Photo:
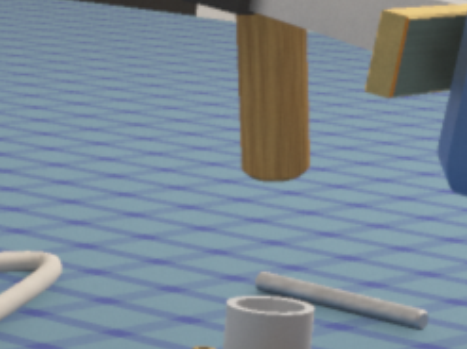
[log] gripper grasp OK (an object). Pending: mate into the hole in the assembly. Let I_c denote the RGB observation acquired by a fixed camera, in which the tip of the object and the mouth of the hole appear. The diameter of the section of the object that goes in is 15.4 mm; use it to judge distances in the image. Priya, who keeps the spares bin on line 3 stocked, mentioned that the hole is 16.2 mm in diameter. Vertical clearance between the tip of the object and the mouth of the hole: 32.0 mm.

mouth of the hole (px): (270, 305)
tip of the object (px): (275, 172)
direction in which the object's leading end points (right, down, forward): [0.08, 0.90, 0.42]
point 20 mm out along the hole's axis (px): (277, 220)
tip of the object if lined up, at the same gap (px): (281, 168)
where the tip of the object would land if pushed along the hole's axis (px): (264, 310)
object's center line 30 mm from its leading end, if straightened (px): (286, 39)
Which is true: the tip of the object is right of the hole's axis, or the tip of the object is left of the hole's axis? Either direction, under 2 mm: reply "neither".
neither
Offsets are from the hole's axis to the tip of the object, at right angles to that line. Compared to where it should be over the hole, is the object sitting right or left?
left
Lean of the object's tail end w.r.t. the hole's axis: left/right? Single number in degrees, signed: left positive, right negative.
6.0
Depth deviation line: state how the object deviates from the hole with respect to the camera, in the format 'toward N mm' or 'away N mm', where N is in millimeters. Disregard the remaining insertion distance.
toward 7 mm
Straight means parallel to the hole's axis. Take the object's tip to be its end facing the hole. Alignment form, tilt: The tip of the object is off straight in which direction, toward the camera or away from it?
The tip is off straight by 12.3° away from the camera.
